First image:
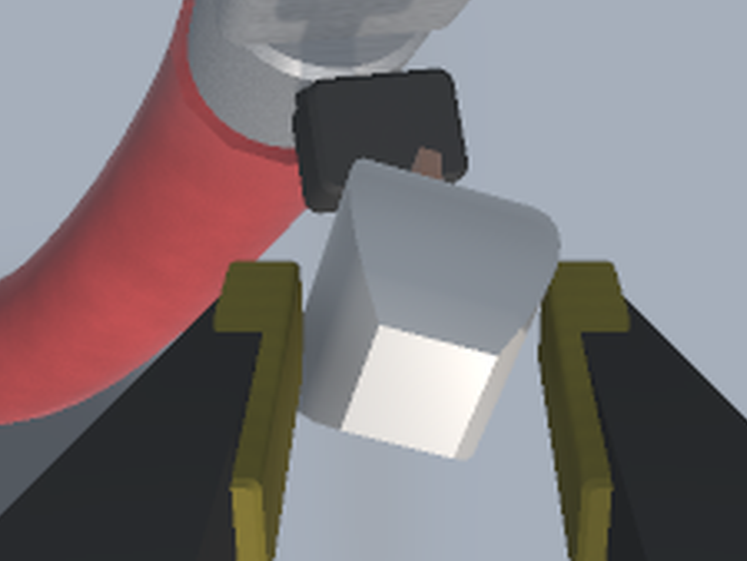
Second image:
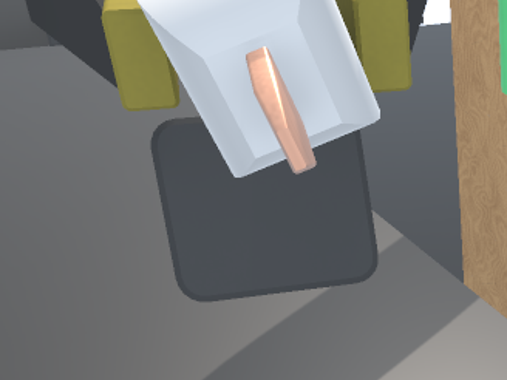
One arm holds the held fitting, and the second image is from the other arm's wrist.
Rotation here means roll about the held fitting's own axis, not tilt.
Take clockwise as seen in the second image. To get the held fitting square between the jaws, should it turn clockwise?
yes
